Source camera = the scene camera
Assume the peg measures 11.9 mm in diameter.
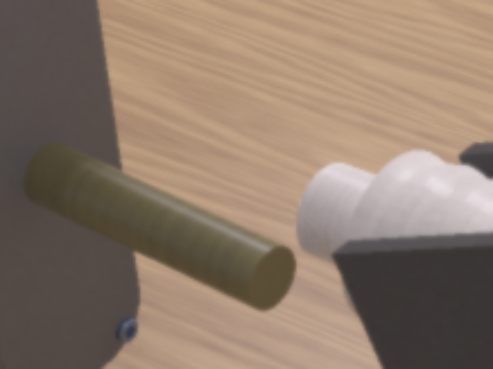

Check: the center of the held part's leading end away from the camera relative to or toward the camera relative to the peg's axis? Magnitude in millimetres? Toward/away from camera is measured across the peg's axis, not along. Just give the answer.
Away, 5.1 mm
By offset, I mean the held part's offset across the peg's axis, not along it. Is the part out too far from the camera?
Yes
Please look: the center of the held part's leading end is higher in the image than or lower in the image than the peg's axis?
Higher
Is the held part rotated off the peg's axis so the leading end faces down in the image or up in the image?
Down
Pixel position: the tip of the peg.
(272, 278)
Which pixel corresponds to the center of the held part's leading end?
(326, 209)
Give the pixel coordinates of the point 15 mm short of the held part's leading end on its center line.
(394, 235)
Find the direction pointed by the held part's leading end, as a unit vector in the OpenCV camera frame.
[-0.81, -0.30, 0.50]
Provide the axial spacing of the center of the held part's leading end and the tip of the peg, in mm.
0.5 mm
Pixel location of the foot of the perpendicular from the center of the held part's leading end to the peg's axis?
(274, 279)
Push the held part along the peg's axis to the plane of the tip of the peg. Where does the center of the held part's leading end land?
(324, 208)
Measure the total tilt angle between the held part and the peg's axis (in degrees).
2 degrees
